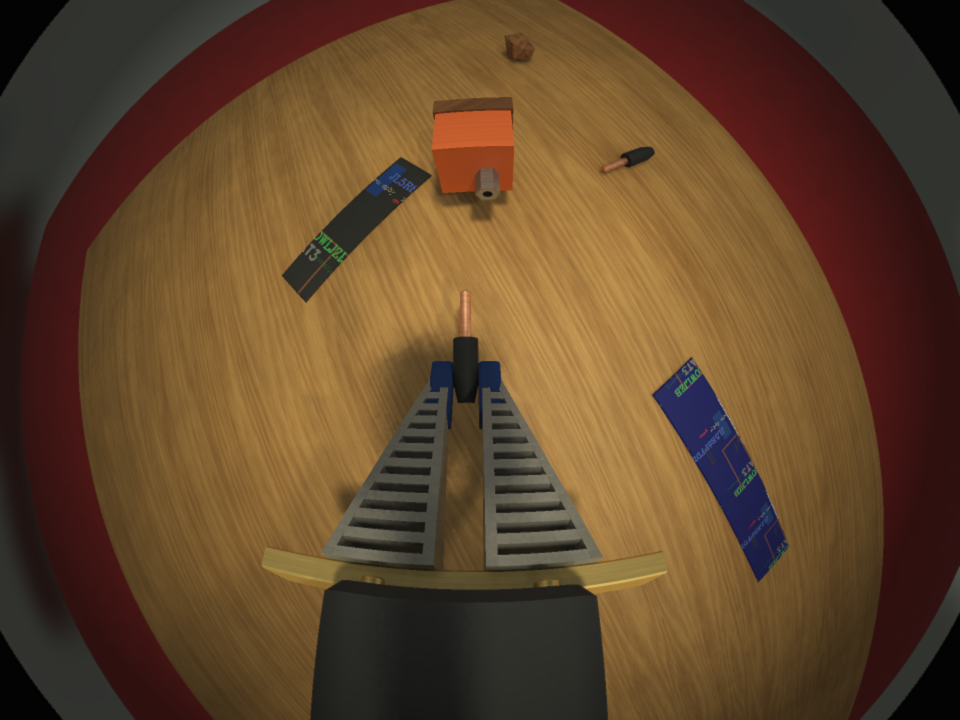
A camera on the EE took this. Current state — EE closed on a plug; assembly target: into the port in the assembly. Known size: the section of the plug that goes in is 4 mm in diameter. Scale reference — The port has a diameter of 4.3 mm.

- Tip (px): [465, 291]
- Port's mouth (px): [487, 194]
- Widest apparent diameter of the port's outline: 10 px
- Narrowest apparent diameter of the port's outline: 6 px
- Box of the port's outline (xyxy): [482, 191, 492, 197]
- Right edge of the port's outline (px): [492, 194]
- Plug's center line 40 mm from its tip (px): [466, 402]
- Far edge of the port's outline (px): [487, 197]
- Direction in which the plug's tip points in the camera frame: [-0.02, -0.99, 0.17]
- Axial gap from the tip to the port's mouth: 44.5 mm
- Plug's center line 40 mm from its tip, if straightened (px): [464, 402]
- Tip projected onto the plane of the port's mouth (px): [466, 193]

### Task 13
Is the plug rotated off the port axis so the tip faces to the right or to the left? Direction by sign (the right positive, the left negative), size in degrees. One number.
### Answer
-1

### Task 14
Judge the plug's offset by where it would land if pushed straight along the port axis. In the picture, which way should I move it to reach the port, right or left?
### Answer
right

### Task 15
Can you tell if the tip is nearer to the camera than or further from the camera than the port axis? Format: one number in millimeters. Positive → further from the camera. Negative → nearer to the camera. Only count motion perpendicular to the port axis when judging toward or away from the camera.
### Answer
-0.2

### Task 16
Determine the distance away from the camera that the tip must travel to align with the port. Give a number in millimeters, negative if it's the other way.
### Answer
0.2

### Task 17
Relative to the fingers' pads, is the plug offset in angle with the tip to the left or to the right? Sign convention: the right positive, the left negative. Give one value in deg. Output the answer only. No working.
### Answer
-1

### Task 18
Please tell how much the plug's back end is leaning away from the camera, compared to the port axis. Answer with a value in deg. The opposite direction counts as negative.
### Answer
-1
